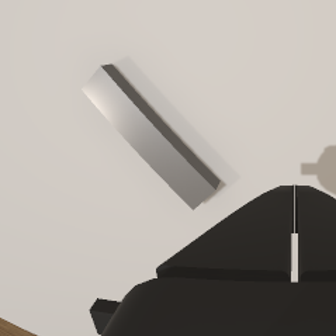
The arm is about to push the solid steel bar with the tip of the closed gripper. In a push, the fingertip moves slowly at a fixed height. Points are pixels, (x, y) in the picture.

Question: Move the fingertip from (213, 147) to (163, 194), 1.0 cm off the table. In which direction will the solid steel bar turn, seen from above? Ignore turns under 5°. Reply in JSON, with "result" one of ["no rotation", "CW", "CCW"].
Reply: {"result": "CW"}
